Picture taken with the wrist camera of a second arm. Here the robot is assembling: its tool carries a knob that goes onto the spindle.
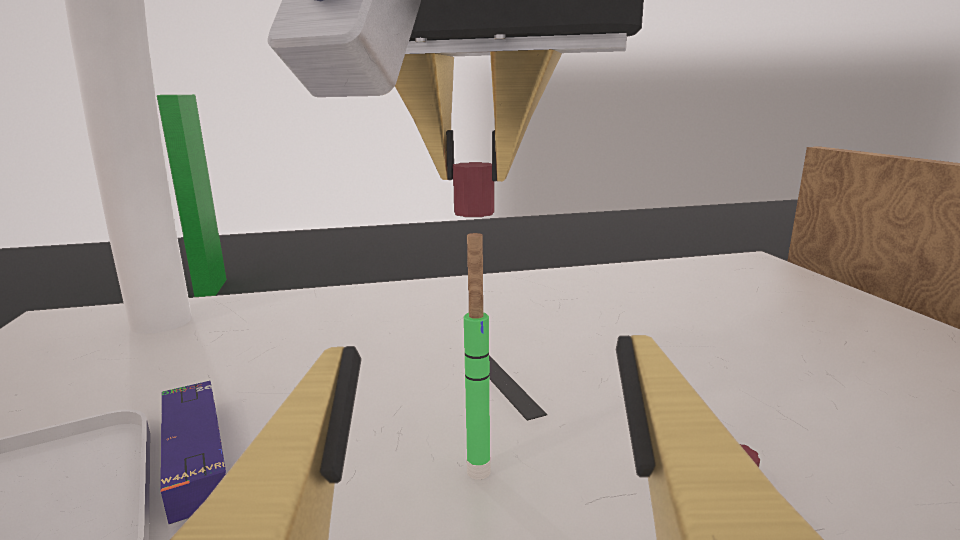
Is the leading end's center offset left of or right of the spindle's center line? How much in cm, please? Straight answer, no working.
Left, 0.01 cm
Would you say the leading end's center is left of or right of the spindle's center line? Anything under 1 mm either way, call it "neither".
neither
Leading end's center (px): (474, 213)
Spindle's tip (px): (474, 235)
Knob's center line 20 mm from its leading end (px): (473, 171)
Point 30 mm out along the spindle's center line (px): (473, 173)
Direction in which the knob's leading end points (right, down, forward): [0.01, 0.95, 0.31]
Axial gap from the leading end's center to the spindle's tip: 1.13 cm
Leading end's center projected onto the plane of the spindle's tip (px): (474, 236)
